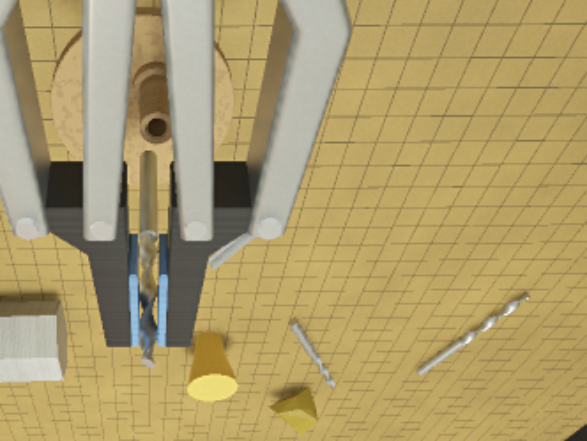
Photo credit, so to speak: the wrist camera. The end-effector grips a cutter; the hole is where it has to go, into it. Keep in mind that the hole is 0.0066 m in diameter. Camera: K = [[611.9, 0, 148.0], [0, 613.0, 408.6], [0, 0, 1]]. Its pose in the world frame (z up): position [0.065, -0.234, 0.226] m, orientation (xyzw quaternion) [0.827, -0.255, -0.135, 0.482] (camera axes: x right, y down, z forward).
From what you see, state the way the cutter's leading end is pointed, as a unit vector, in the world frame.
[0.03, 0.01, -1.00]
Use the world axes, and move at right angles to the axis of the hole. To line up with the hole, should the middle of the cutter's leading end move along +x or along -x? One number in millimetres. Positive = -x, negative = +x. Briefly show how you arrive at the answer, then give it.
Move right ≈ 3.1 mm, along [0.86, -0.52, 0.00]
Move to the far side ≈ -1.1 mm, along [-0.52, -0.86, 0.00]
x: 3.1 × 0.86 + -1.1 × -0.52 = 3.2 mm
So: -3.2
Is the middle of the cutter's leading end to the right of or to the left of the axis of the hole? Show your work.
Leading end at (148, 156), hole at (157, 128)
Gap along the axis ≈ 11.9 mm
Pushed straight in, it lands at (147, 132)
Its miss has a component of 9.6 px left
Scale that way ≈ 3.09 px/mm
Offset = 9.6 / 3.09 = 3.1 mm
So: Left
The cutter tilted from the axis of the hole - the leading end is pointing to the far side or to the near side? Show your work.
If it were straight, the cutter would be seen about 38° from end-on
It's seen about 39° from end-on
Its rear end leans 39 - 38 = 1° to the far side, so its leading end points to the near side
So: Near side
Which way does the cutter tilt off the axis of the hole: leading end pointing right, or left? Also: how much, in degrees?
Right, 1 degree
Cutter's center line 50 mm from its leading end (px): (148, 280)
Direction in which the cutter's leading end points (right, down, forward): [0.00, -0.88, 0.48]
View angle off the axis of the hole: 36 degrees
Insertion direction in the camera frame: [-0.02, -0.87, 0.50]
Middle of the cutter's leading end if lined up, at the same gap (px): (158, 153)
